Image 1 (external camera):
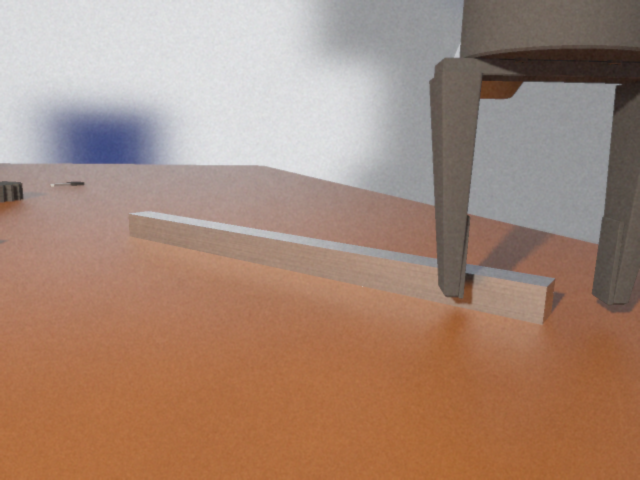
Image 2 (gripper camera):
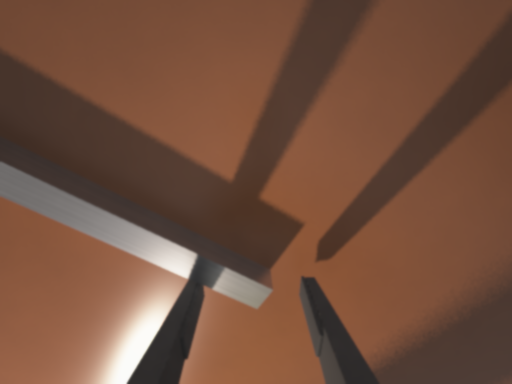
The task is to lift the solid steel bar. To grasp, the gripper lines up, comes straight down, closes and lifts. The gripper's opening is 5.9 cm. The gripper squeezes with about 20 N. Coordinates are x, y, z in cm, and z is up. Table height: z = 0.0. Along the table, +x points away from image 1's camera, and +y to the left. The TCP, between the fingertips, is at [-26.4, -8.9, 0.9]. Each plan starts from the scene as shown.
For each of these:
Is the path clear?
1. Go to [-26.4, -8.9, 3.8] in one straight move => Yes
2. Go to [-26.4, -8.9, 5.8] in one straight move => Yes
